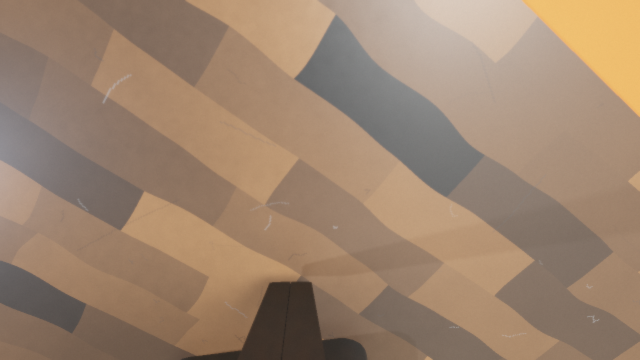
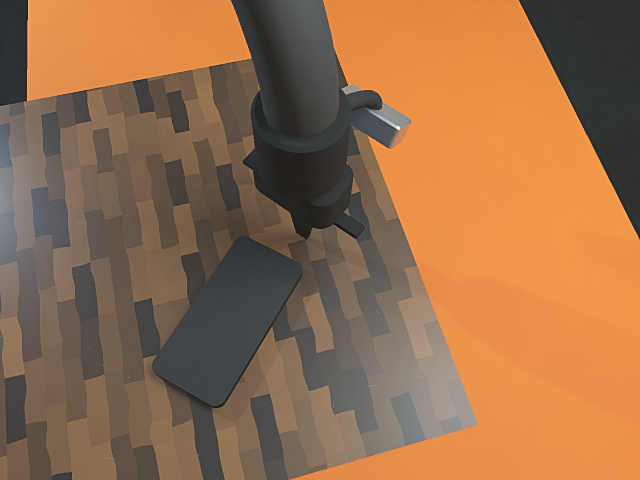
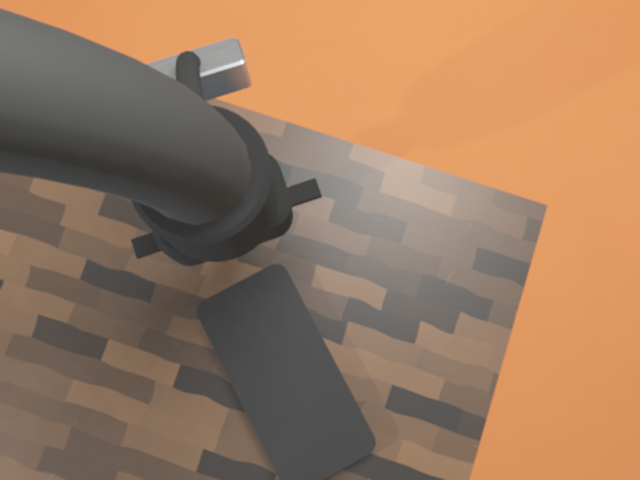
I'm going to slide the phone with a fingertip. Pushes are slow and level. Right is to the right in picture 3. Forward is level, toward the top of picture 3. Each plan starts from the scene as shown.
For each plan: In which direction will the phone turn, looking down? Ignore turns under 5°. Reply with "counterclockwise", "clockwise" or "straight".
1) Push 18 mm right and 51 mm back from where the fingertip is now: straight
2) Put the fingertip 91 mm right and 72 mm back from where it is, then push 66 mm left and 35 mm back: straight
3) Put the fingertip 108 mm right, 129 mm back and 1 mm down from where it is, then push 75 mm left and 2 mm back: clockwise
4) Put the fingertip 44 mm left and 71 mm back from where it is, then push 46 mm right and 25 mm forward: clockwise
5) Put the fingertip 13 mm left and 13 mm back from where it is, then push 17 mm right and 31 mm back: straight
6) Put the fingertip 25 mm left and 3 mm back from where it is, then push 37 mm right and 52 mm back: straight
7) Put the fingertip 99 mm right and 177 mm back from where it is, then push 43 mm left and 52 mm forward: straight
